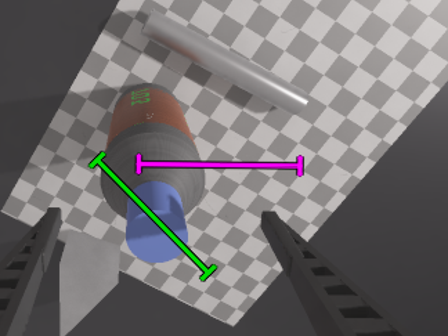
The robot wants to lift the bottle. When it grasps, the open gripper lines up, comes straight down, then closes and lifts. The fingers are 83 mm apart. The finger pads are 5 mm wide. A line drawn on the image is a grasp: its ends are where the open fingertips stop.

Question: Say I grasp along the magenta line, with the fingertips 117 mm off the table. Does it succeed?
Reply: No.
